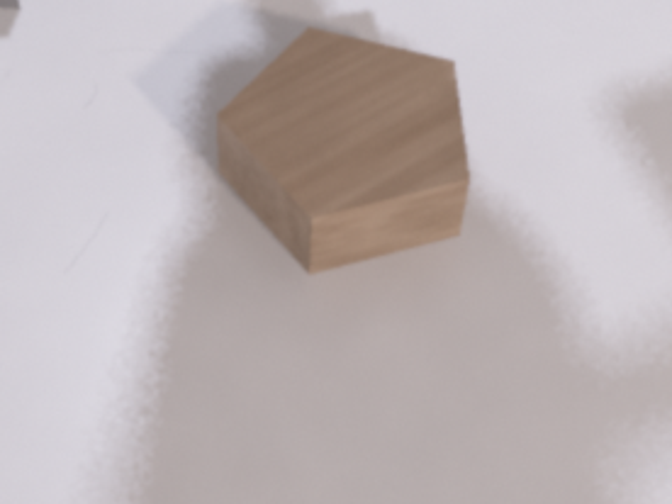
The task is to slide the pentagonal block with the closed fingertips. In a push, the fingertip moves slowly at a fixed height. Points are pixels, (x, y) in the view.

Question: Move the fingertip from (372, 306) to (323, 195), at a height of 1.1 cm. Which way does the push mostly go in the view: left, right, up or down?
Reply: up

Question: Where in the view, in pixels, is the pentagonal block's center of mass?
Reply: (350, 145)

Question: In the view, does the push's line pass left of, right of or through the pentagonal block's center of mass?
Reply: Left of it

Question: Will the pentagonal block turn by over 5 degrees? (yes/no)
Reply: yes
